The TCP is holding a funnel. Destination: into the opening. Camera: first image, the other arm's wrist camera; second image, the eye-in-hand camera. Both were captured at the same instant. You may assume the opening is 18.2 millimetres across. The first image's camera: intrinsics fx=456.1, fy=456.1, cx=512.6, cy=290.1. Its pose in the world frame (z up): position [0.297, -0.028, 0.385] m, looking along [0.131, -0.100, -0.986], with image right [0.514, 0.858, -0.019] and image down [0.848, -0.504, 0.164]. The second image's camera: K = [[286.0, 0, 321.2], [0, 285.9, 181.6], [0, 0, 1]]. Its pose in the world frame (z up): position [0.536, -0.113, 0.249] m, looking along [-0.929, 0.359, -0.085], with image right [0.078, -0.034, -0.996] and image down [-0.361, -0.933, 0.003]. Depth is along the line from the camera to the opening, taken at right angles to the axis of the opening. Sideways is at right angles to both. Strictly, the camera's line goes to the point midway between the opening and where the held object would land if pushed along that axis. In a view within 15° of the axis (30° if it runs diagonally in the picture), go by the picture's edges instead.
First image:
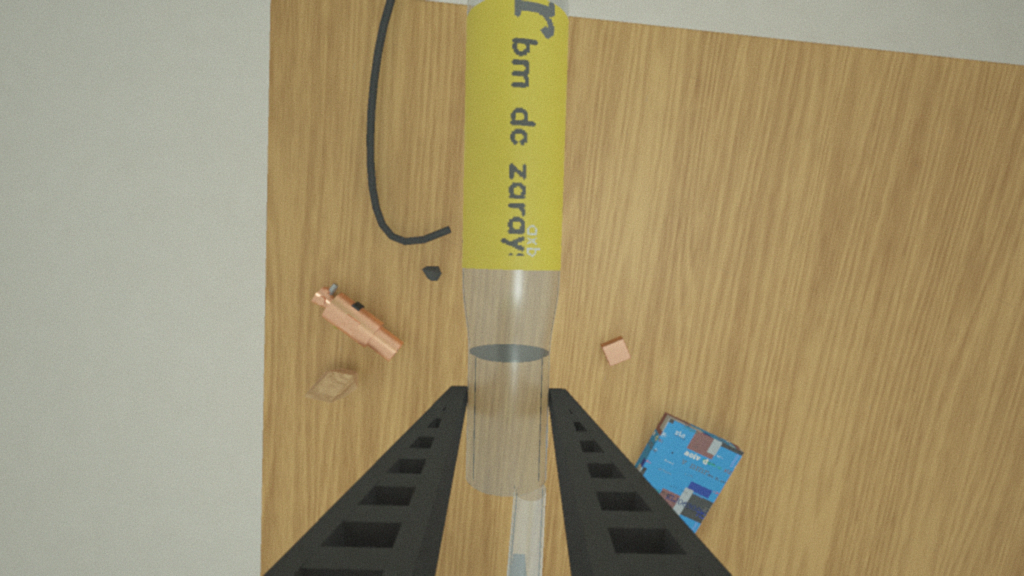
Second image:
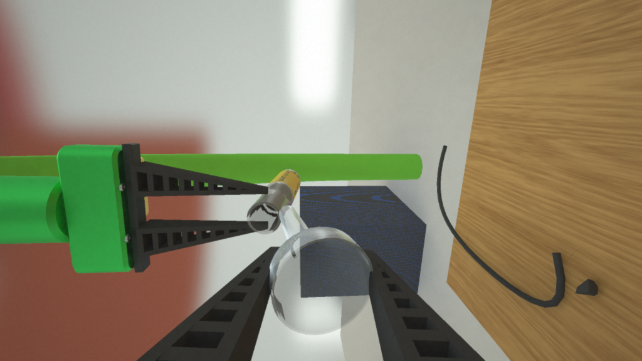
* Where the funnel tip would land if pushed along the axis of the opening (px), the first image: (531, 451)
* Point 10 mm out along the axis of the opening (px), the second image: (260, 223)
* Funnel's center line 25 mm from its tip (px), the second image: (295, 228)
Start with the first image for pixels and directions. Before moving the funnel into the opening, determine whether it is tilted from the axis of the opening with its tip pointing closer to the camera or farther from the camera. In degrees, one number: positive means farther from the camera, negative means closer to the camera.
-17
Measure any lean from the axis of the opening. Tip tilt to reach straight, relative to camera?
17° away from the camera.
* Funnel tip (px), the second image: (287, 213)
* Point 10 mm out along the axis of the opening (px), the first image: (505, 511)
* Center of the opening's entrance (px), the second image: (263, 218)
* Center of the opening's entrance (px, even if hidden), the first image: (506, 476)
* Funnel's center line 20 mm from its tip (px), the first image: (526, 536)
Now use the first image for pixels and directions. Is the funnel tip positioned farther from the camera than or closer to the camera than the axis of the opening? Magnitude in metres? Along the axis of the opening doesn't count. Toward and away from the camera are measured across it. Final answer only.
0.0167 m farther
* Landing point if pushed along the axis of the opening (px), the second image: (289, 207)
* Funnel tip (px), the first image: (530, 488)
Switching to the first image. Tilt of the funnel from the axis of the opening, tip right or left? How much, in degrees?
1° right
